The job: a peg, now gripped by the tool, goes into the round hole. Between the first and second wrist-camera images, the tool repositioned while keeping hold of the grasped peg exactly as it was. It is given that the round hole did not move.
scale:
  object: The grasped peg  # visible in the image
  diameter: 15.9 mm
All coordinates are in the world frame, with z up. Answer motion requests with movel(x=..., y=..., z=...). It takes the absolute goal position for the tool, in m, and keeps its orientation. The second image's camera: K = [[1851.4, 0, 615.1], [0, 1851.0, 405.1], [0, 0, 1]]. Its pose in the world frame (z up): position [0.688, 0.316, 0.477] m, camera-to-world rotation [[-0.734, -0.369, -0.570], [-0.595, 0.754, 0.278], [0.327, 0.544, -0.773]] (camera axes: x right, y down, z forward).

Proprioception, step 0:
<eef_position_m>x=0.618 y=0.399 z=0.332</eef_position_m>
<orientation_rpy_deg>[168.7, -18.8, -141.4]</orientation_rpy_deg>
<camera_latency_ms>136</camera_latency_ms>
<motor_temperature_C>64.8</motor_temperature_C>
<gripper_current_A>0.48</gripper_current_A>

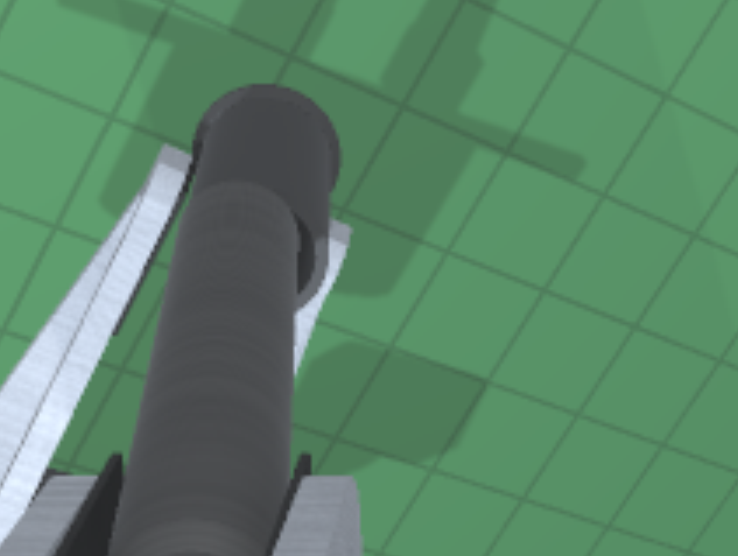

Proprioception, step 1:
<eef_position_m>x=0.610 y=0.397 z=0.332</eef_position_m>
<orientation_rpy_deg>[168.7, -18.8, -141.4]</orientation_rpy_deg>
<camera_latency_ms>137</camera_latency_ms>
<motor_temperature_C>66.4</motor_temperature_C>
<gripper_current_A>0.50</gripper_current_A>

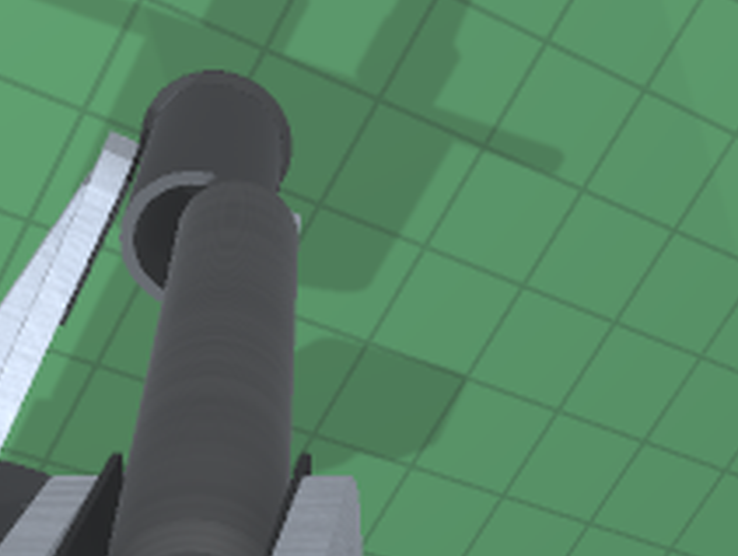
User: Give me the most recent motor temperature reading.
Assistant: 66.4 C
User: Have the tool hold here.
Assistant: movel(x=0.610, y=0.397, z=0.332)
